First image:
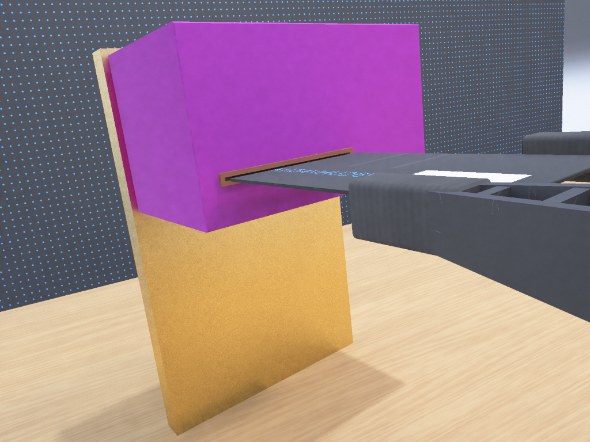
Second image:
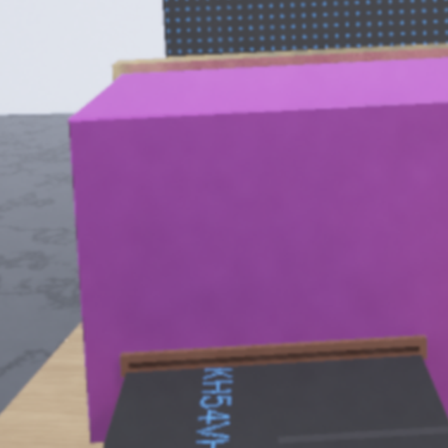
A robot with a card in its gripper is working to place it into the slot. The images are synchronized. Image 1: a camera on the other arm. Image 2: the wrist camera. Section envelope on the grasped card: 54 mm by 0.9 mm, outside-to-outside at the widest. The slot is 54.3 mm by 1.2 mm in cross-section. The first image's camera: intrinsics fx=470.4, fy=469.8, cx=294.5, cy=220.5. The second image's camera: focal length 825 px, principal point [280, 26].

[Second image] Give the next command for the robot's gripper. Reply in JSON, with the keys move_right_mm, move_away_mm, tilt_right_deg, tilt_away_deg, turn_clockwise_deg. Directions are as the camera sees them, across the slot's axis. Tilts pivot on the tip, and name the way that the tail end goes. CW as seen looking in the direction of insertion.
{"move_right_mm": 0.1, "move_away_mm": 0.0, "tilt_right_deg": 0, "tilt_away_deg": 0, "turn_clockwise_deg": 0}
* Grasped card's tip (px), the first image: [298, 165]
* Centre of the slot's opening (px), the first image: [293, 165]
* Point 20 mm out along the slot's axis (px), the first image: [332, 167]
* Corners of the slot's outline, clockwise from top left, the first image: [227, 177], [348, 152], [348, 155], [228, 180]
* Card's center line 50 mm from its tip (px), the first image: [418, 171]
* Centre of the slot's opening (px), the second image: [274, 357]
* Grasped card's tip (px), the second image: [274, 365]
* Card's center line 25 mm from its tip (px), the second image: [278, 445]
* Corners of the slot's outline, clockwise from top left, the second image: [133, 362], [413, 346], [413, 352], [134, 369]
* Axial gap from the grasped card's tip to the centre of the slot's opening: 0.003 m
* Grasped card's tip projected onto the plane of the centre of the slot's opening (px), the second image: [274, 357]
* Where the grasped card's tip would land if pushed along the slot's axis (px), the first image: [293, 165]
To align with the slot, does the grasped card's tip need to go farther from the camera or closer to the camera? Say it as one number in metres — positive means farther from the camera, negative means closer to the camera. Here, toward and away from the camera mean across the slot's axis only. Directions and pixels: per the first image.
0.000
